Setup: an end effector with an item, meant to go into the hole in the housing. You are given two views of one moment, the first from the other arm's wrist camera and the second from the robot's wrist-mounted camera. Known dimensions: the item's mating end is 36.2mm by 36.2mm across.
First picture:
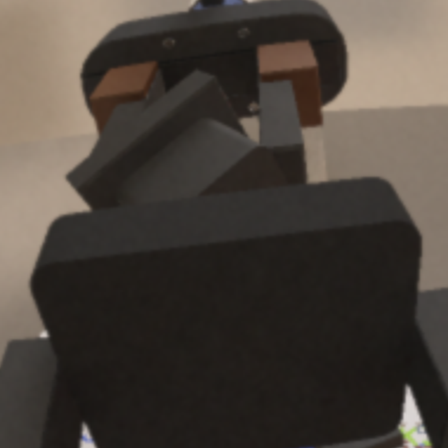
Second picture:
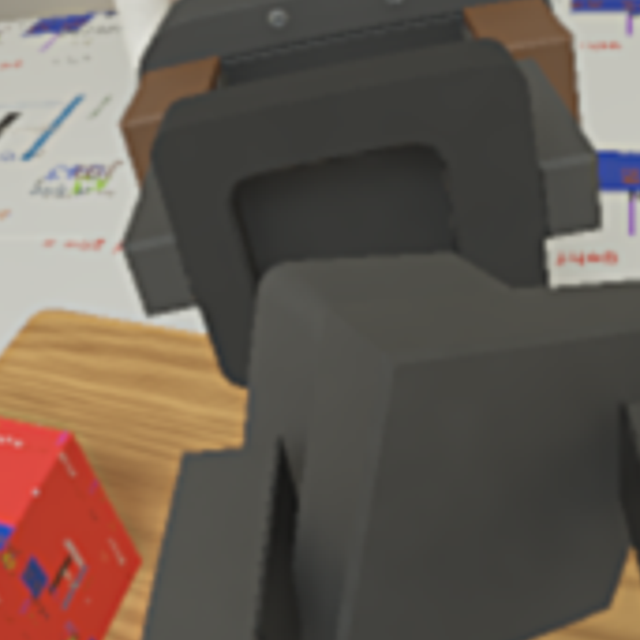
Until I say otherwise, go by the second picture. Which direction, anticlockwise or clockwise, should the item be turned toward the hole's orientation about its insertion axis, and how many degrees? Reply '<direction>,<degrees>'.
anticlockwise,22
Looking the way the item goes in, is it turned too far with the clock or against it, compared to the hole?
With it
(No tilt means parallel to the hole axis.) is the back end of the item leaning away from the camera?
no
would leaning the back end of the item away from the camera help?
yes
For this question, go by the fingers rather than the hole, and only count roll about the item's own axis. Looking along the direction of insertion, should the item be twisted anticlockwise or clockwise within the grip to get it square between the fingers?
anticlockwise
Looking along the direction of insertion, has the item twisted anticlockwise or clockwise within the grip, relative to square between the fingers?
clockwise
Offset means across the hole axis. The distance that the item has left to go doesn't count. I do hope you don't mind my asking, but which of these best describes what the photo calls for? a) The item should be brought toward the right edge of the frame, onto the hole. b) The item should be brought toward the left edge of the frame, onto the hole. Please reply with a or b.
a
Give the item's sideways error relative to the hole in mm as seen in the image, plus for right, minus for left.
-1 mm
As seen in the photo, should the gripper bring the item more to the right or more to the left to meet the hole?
It should bring it more to the right.
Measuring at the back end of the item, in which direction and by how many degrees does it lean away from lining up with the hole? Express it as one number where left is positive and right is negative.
-28°
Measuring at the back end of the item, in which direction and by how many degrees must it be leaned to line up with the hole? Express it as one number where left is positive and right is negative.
+28°
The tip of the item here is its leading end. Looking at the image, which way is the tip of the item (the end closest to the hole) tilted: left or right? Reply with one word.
left
